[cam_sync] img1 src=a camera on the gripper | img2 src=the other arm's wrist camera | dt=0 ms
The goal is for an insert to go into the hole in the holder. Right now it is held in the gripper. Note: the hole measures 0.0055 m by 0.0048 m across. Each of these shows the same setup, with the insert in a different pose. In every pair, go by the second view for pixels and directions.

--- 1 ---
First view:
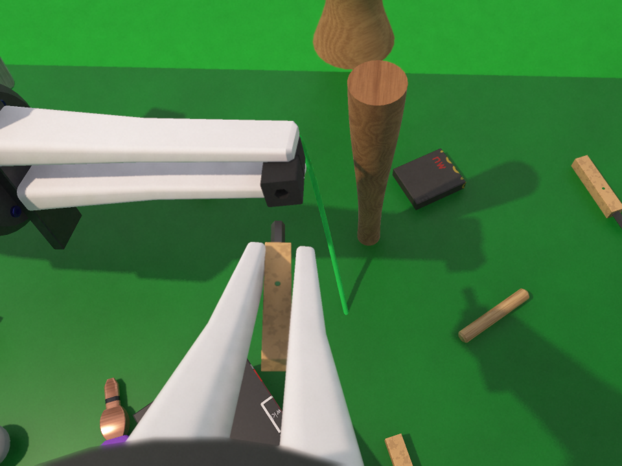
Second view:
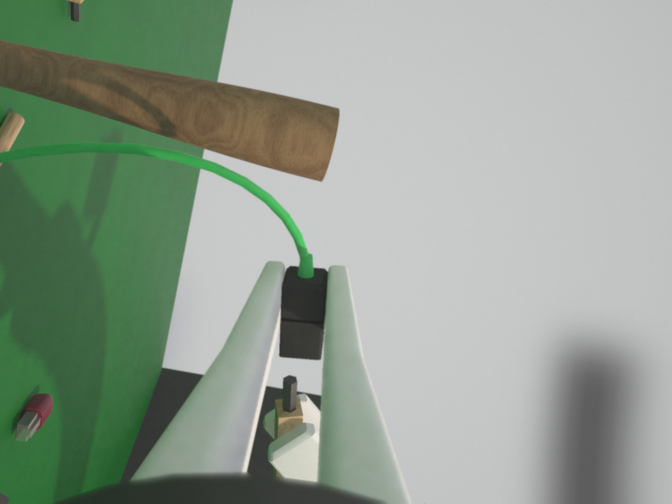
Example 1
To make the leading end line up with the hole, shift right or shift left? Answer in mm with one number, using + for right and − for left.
3.1
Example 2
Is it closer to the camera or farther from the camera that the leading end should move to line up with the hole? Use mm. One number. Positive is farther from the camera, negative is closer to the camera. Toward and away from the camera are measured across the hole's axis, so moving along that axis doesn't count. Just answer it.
0.9
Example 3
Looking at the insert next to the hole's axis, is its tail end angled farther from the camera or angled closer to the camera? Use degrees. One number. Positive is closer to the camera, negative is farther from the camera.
-3.6
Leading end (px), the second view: (290, 379)
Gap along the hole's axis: 11.2 mm

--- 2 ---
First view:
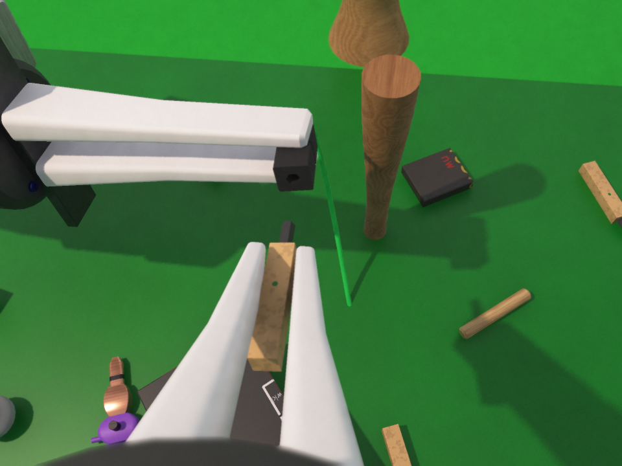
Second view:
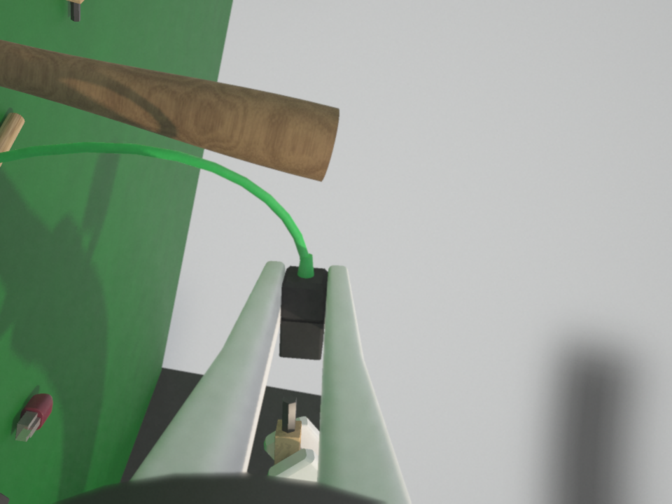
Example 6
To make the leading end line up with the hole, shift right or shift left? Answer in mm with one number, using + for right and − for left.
3.0
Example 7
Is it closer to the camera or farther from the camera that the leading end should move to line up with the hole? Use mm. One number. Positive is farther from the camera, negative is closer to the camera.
0.1
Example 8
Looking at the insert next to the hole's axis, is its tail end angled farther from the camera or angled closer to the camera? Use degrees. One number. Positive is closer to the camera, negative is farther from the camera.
1.5
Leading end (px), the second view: (289, 399)
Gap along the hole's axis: 19.2 mm
